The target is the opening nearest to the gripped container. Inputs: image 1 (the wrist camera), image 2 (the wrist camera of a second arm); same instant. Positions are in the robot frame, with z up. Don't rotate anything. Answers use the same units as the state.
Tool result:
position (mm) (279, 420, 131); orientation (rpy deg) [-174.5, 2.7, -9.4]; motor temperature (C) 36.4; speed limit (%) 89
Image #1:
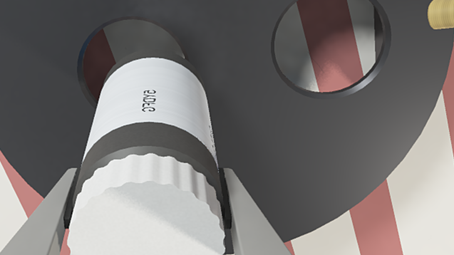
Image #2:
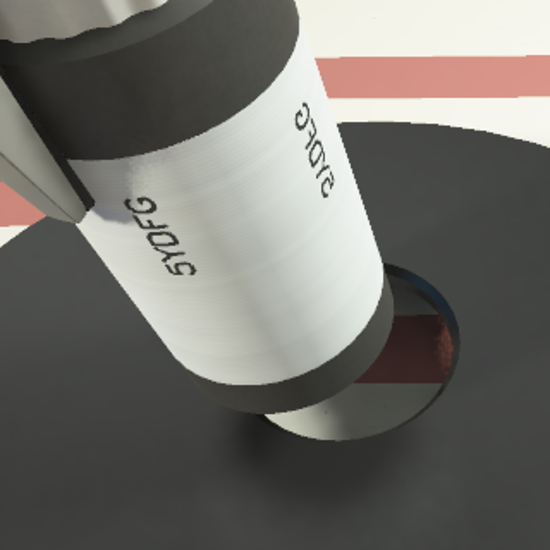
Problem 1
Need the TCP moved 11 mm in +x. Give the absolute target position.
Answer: (290, 420, 131)
